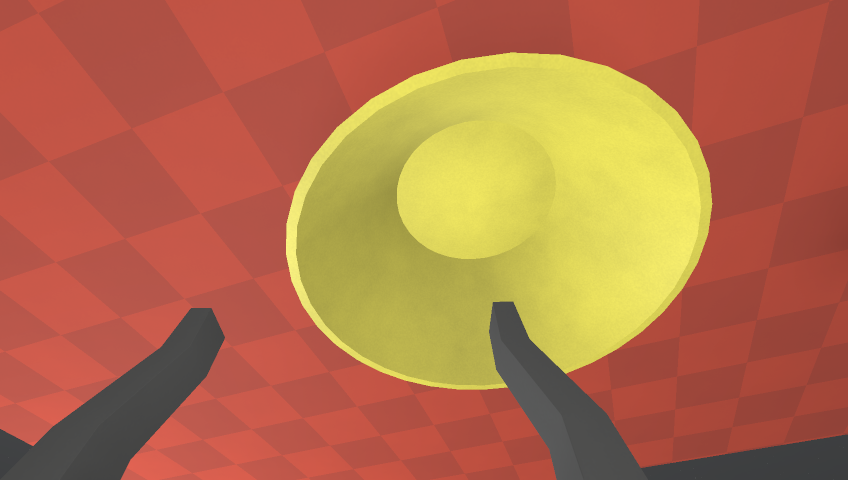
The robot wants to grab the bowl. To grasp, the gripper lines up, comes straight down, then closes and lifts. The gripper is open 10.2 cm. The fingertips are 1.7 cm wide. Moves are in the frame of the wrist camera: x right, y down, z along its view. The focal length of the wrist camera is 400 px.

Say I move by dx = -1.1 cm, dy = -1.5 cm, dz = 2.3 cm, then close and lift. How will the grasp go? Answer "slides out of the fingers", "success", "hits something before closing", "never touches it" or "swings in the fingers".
swings in the fingers
